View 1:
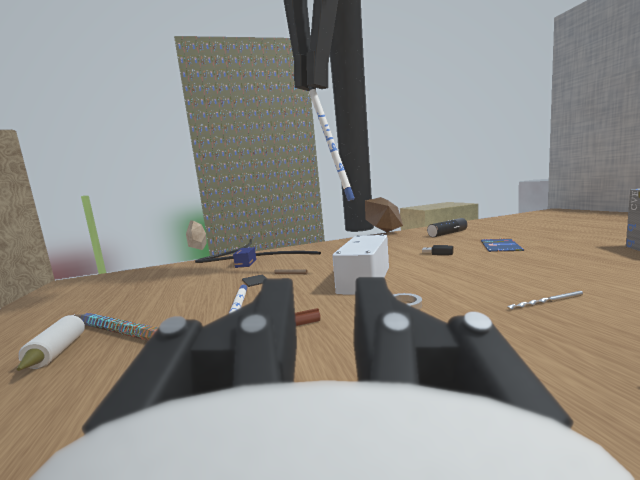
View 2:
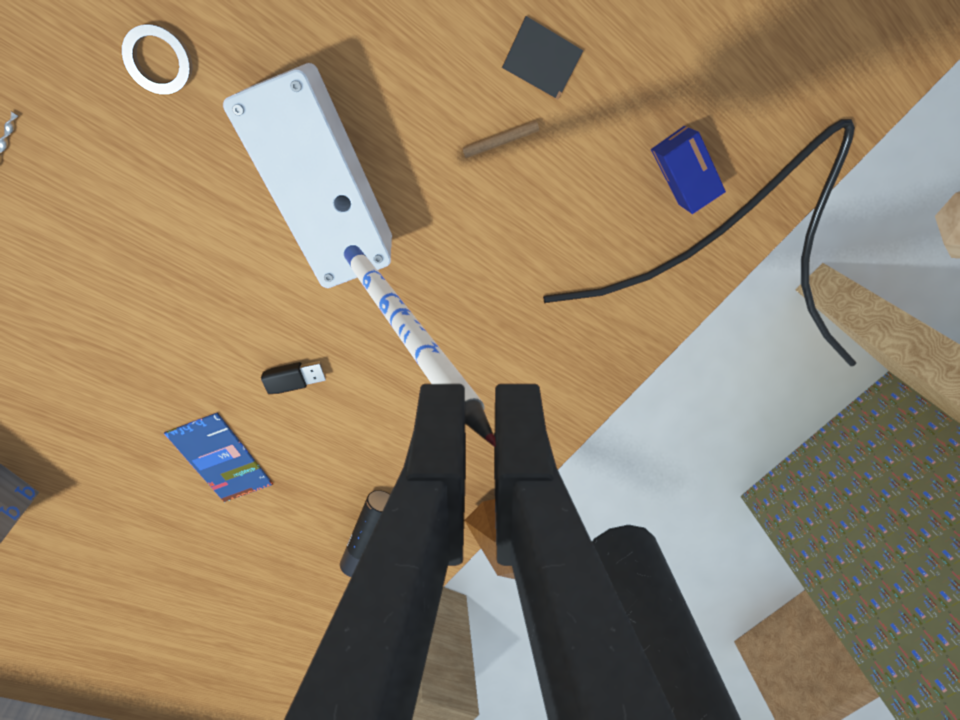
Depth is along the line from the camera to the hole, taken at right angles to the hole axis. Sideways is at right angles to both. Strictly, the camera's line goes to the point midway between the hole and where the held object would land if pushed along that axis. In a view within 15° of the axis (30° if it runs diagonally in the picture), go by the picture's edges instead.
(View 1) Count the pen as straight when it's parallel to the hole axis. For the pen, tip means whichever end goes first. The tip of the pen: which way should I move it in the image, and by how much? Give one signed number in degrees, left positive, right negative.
15°
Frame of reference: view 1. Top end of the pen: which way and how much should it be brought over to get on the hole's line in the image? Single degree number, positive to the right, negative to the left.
15°
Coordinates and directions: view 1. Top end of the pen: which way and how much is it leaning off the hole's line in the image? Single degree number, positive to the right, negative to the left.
-15°
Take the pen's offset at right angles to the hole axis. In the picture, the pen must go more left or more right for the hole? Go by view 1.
More right
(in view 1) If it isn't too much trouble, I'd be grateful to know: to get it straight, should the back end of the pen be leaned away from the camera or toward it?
Toward
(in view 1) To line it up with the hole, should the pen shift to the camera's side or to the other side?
the camera's side
